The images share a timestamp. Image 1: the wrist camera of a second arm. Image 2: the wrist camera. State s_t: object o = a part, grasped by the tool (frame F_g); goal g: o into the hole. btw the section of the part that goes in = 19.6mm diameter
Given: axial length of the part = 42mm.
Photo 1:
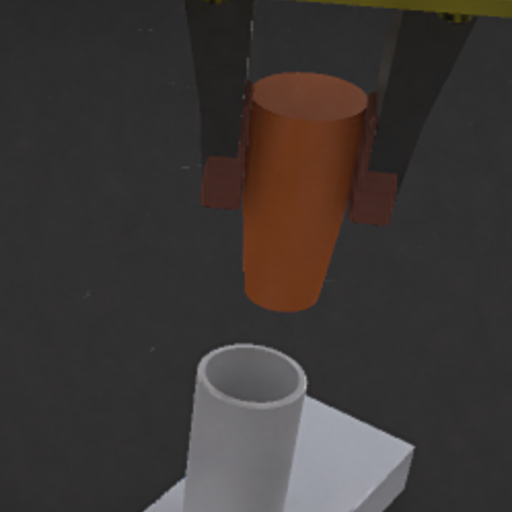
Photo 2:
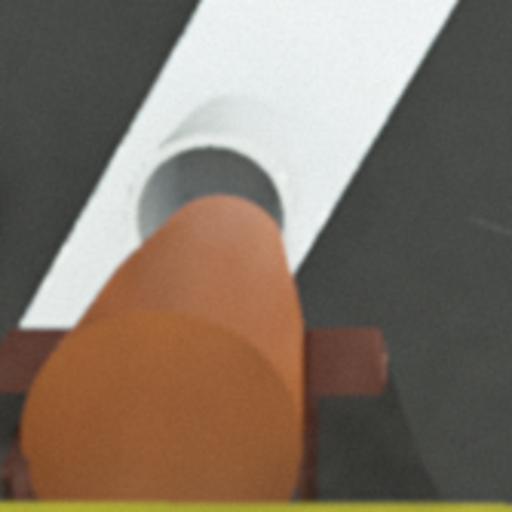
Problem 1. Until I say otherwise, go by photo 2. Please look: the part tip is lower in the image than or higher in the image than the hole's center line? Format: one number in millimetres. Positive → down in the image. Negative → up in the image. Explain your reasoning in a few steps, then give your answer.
Tip at [221, 258], hole at [210, 218]
Gap along the axis ≈ 21.0 mm
Pushed straight in, it lands at [236, 215]
Its miss has a component of 3.0 px up in the image
Scale that way ≈ 7.28 px/mm
Offset = 3.0 / 7.28 = 0.4 mm
Answer: -0.4

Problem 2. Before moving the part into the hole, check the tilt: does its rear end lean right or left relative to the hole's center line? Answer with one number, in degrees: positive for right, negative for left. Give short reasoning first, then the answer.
Tip at [221, 258]
30 mm back along its center line: [184, 372]
If it were straight, that would be at [188, 355]
The difference has a component of 4.6 px left
At about 11.74 px/mm, that's 4.6 / 11.74 = 0.4 mm
Its rear end leans asin(0.4 / 30) = 1° that way, so its tip points right
Answer: -1

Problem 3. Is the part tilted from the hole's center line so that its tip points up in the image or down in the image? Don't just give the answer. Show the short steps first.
Tip at [221, 258]
30 mm back along its center line: [184, 372]
If it were straight, that would be at [188, 355]
The difference has a component of 17.3 px down in the image
At about 11.26 px/mm, that's 17.3 / 11.26 = 1.5 mm
Its rear end leans asin(1.5 / 30) = 3° that way, so its tip points up in the image
Answer: up
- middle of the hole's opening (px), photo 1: [252, 374]
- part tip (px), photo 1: [281, 290]
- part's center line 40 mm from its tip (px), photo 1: [307, 106]
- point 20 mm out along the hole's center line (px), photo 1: [263, 293]
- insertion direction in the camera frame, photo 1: [-0.04, 0.83, 0.56]
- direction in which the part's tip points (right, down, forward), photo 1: [-0.02, 0.80, 0.60]
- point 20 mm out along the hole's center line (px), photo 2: [192, 259]
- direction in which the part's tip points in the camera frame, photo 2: [0.02, -0.19, 0.98]
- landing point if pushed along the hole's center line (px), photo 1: [268, 375]
